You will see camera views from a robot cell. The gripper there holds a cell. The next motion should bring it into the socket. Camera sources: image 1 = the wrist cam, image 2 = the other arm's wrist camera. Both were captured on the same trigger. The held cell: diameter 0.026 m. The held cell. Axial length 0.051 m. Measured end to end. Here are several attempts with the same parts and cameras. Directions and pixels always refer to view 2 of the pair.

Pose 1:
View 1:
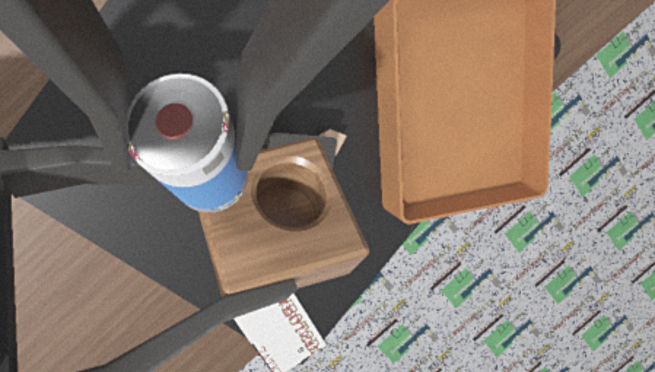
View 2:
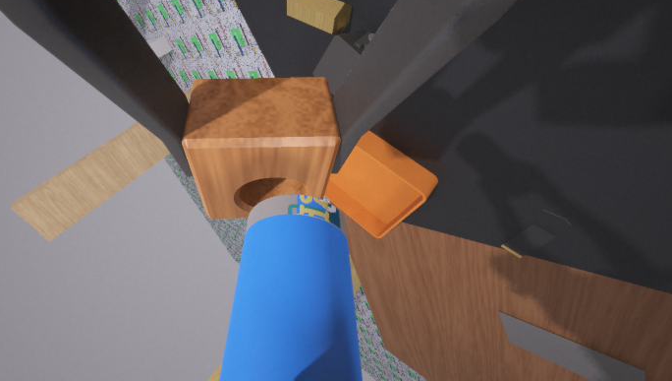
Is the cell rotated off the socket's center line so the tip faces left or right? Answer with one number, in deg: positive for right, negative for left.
7
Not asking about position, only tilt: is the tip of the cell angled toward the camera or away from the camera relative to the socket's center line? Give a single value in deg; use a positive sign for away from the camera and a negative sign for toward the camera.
11
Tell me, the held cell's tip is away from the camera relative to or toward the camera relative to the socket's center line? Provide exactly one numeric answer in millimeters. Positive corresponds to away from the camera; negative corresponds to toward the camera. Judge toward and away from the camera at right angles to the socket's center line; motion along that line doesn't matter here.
-29.8
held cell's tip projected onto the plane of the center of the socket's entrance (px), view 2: (289, 152)

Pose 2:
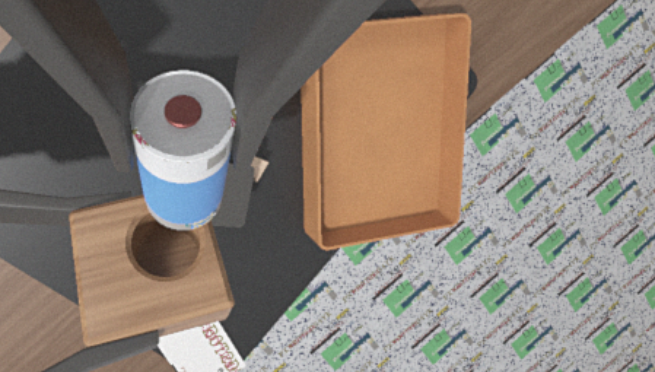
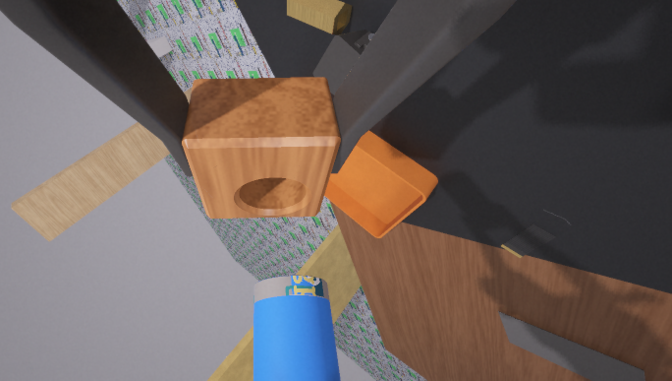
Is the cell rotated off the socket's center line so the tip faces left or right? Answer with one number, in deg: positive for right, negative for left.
0
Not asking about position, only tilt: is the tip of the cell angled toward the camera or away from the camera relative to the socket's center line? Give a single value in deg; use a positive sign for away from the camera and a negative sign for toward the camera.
0
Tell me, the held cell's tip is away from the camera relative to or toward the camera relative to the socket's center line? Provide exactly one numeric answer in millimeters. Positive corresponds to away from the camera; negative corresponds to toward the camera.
8.7
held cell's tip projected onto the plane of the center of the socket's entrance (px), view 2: (285, 208)

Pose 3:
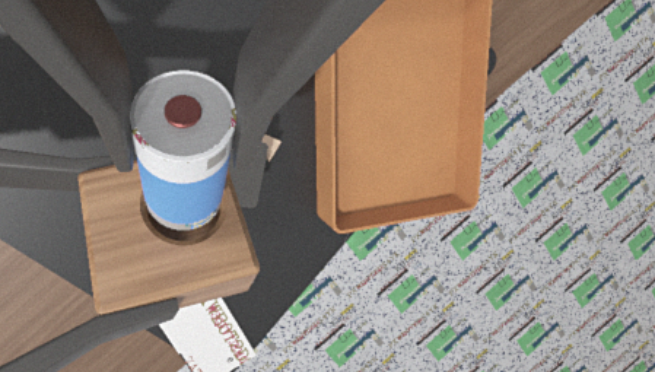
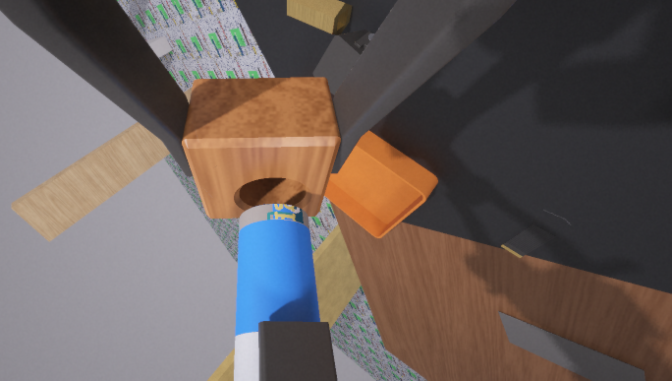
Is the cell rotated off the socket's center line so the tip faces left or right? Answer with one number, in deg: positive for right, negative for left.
0
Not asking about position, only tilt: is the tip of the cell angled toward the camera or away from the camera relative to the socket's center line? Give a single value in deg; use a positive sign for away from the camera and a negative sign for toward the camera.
0
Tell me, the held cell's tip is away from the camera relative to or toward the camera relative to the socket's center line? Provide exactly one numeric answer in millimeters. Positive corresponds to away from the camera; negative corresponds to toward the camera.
0.0
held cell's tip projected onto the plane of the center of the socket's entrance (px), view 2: (272, 198)
